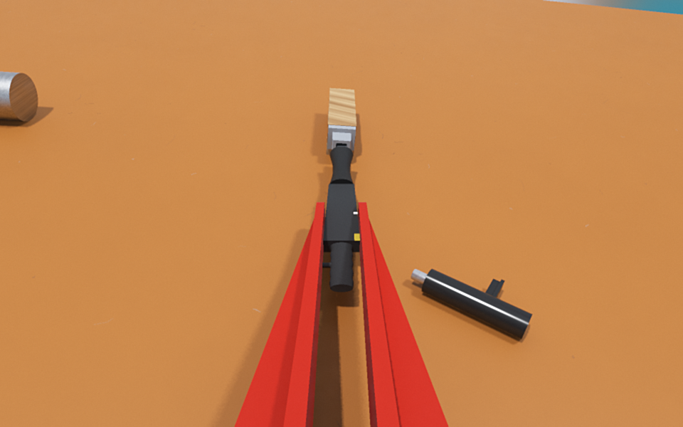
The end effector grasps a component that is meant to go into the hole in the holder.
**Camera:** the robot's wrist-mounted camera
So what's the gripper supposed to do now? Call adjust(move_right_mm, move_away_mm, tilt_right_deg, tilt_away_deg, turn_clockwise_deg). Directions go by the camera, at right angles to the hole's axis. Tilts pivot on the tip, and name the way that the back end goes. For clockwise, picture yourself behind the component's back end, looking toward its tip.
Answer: adjust(-0.1, 0.1, 0, 0, 4)
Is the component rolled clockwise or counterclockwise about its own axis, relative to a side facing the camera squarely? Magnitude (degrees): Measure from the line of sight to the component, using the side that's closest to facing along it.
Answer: 0 degrees
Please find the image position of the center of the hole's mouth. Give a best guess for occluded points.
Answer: x=341, y=146
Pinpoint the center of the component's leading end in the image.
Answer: x=341, y=148
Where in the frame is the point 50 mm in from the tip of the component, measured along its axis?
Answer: x=341, y=216
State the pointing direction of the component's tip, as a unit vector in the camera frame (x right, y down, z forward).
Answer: [0.00, -0.59, 0.81]
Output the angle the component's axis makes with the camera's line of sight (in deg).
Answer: 28 degrees
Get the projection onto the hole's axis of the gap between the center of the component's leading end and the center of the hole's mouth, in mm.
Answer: 2 mm
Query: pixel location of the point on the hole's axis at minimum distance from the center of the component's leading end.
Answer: x=341, y=148
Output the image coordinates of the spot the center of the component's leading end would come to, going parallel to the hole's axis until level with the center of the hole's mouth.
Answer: x=341, y=146
